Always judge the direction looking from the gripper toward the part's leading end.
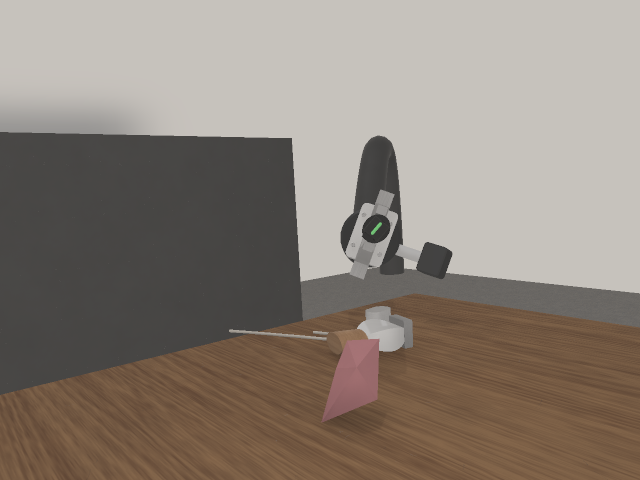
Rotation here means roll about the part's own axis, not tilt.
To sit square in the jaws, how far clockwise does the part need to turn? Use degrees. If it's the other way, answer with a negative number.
20
